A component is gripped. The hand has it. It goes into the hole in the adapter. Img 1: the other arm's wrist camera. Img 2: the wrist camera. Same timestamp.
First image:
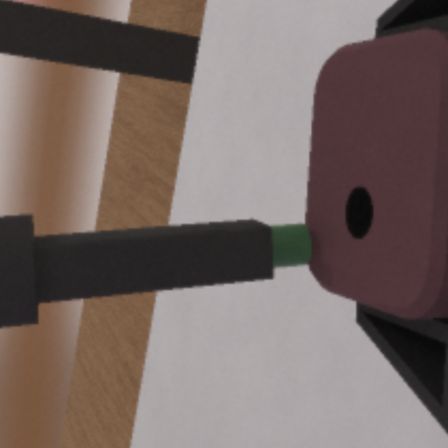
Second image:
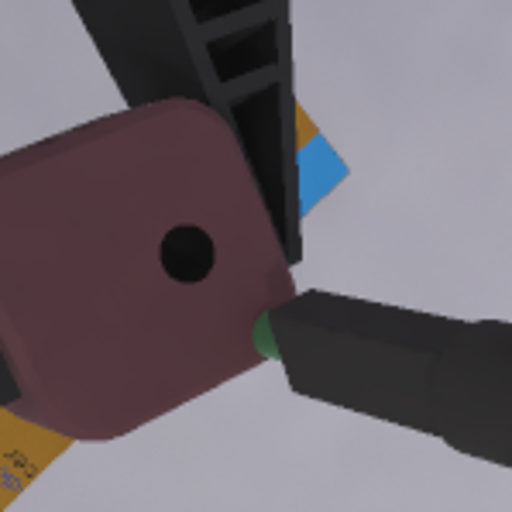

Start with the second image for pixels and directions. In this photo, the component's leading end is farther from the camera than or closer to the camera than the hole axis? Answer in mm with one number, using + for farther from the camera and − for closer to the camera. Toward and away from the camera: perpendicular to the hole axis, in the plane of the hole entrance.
8.0
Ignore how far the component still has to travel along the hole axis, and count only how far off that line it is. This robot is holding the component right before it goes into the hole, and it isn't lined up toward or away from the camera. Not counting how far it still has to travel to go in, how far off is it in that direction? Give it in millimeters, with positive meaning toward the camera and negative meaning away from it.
-8.0 mm
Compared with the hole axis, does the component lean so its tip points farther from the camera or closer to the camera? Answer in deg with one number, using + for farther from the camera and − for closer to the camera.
-11
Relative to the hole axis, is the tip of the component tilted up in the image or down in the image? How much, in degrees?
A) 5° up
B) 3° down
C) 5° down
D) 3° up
A
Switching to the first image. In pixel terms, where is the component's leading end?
(305, 244)
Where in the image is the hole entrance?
(358, 212)
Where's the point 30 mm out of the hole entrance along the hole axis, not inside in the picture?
(26, 199)
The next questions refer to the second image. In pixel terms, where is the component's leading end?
(272, 333)
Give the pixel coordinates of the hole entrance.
(187, 254)
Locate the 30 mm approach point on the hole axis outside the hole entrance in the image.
(359, 254)
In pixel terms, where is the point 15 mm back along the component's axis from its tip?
(380, 361)
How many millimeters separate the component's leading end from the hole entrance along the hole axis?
0.6 mm
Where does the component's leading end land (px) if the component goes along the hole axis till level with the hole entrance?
(269, 332)
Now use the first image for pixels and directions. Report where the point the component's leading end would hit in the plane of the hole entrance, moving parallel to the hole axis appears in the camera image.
(309, 244)
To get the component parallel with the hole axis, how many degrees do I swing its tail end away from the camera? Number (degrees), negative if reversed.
-10
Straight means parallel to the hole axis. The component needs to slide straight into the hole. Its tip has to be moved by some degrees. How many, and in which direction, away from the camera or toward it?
10 degrees, away from the camera.
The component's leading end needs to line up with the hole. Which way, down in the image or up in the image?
Up
